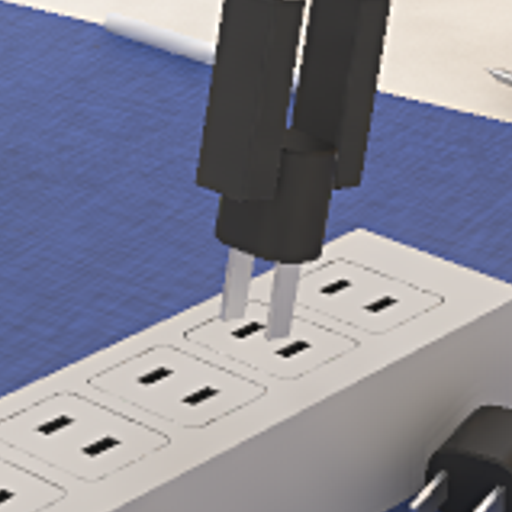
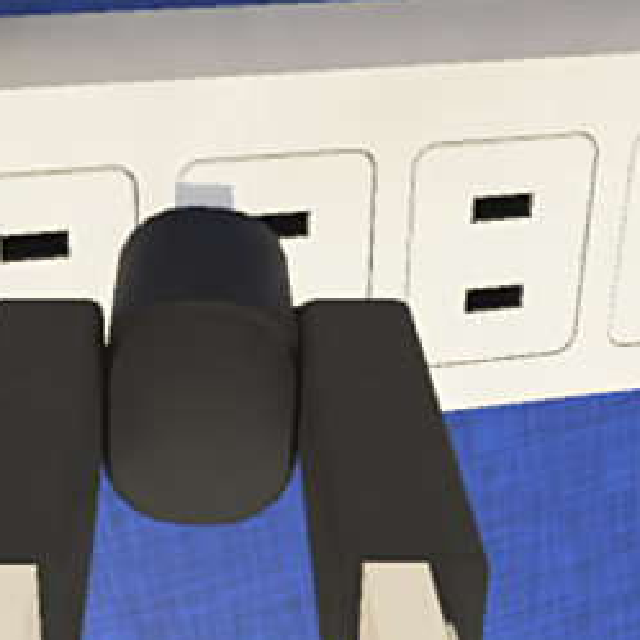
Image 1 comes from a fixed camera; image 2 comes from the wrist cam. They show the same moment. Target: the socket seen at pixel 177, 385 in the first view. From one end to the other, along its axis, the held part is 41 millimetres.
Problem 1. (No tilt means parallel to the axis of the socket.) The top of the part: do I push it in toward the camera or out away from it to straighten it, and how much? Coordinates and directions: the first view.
In toward the camera, 10 degrees

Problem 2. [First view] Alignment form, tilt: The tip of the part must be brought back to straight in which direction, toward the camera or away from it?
The tip must be brought back 10° away from the camera.

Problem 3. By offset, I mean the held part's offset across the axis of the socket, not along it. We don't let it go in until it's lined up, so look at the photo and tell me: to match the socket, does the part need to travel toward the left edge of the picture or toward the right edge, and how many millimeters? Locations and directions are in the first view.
Toward the left edge, 16 mm

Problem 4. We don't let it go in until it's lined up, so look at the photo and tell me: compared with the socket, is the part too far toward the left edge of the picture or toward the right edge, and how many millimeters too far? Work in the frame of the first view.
Toward the right edge, 16 mm

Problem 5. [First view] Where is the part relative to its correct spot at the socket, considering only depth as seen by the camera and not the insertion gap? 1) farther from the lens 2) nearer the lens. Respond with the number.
1

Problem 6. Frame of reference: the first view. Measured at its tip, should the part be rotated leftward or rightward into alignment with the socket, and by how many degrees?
Rightward, 8°

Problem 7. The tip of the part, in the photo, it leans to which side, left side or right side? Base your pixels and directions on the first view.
left

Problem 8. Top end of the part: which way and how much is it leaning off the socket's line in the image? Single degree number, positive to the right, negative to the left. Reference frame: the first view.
8°
